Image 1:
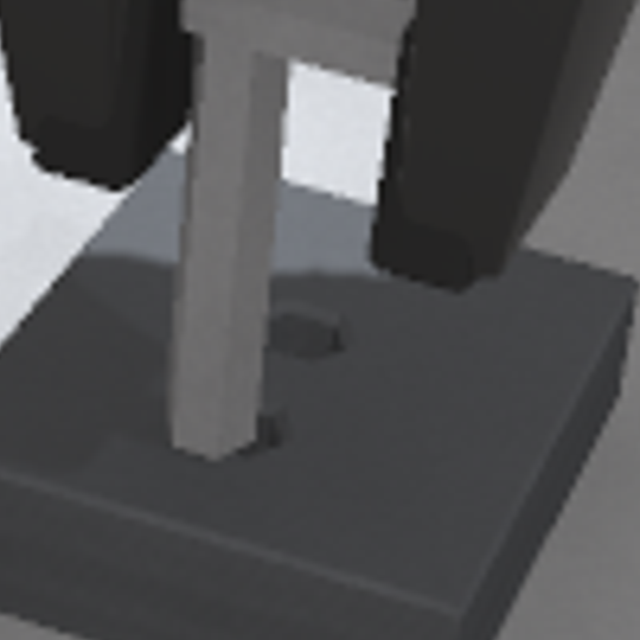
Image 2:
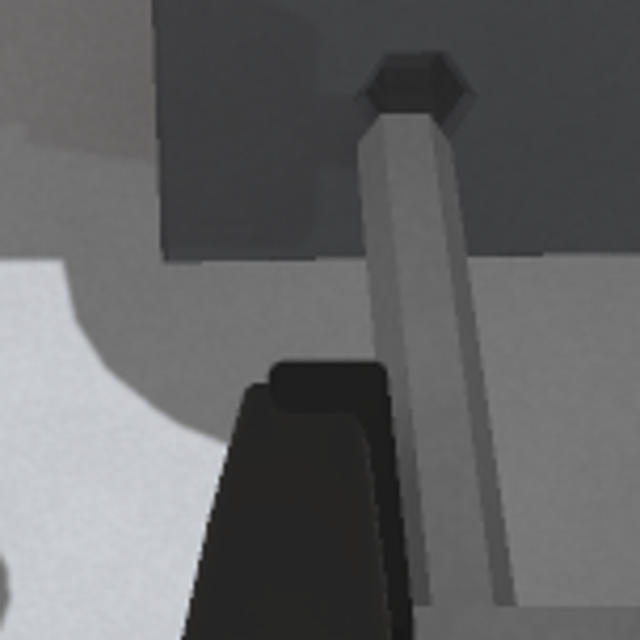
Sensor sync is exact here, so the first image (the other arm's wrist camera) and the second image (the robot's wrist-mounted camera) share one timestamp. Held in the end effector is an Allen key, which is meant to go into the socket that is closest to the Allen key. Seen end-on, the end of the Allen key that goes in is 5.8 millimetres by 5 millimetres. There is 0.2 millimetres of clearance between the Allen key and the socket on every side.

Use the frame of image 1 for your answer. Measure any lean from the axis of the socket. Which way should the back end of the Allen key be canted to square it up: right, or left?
It should be canted right.

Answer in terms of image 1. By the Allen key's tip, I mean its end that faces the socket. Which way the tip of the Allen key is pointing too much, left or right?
It points too much to the right.

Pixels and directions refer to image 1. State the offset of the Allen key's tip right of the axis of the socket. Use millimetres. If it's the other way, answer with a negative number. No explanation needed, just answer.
-1

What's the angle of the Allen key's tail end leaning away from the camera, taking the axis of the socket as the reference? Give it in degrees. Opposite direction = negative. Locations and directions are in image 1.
-8.7

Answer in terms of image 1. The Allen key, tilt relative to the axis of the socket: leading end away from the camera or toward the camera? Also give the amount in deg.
Away, 8.7°

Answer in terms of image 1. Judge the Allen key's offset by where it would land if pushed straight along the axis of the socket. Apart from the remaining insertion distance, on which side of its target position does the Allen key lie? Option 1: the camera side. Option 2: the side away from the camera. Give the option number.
1

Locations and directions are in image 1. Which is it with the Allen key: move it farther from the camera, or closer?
Move it farther from the camera, 2 mm.

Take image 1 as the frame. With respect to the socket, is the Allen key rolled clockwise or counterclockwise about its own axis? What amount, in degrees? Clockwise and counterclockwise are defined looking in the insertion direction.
Clockwise, 1.3°
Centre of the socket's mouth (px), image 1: (235, 422)
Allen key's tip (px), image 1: (209, 431)
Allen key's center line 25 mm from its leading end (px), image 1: (239, 88)
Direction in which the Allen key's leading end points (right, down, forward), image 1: [-0.09, 0.88, 0.47]
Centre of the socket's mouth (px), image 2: (415, 98)
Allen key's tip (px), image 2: (403, 140)
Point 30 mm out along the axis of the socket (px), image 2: (479, 519)
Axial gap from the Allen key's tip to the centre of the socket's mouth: 0 mm
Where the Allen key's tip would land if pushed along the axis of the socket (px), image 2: (402, 135)
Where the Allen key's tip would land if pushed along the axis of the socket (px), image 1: (208, 438)
